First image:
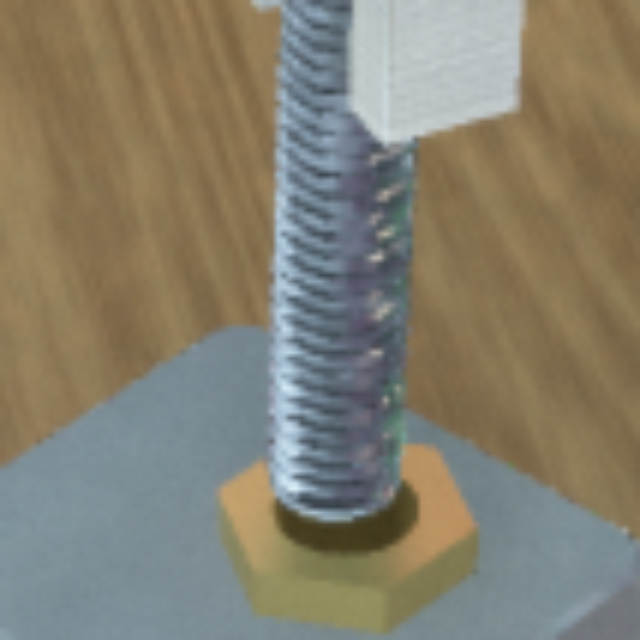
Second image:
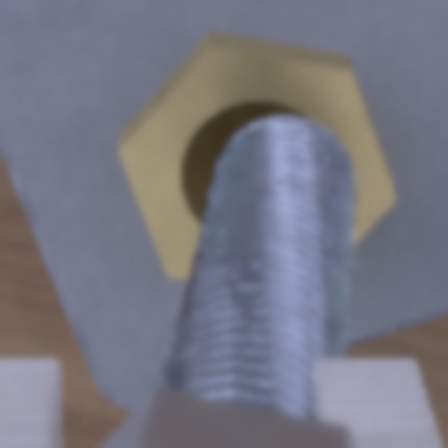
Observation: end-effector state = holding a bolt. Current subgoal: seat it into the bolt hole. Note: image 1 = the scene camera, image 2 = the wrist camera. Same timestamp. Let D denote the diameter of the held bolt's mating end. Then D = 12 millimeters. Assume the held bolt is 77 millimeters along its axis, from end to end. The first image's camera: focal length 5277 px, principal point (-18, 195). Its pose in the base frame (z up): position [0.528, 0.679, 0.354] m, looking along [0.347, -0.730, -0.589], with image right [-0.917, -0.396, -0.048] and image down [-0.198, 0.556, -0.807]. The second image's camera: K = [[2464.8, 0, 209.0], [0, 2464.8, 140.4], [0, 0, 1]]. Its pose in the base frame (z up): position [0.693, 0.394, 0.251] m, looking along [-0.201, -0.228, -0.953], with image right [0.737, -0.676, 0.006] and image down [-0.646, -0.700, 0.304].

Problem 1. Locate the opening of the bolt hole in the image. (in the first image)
(346, 508)

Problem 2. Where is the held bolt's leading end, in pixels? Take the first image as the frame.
(333, 479)

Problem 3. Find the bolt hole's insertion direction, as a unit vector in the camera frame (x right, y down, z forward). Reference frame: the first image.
[0.05, 0.81, 0.59]

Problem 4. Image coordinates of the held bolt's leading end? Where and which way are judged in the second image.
(286, 181)

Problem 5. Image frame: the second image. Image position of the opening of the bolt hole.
(258, 175)

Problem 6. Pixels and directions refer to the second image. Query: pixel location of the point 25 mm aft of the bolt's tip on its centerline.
(268, 290)

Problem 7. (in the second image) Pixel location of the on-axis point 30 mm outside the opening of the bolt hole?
(268, 309)

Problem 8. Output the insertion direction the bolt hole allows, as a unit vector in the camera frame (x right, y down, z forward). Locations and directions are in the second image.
[-0.01, -0.30, 0.95]

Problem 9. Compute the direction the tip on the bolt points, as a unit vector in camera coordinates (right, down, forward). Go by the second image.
[0.08, -0.30, 0.95]

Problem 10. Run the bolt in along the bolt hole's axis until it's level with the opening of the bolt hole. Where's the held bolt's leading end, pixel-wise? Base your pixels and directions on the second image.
(286, 175)

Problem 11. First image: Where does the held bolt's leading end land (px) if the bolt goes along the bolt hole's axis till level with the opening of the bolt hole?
(333, 493)

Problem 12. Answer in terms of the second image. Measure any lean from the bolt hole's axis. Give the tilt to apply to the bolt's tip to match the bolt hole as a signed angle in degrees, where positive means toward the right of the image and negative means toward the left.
-5°

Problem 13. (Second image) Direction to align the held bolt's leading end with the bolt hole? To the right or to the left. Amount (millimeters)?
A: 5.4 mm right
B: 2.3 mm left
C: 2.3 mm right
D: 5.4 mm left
B

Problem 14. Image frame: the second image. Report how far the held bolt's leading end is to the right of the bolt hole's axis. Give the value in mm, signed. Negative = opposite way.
2.3

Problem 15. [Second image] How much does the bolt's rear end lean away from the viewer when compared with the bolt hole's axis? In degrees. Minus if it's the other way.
-1

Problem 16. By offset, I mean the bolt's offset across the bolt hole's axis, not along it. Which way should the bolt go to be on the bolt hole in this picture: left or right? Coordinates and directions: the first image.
right

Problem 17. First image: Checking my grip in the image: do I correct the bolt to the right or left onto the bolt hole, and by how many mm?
Right, 1.1 mm
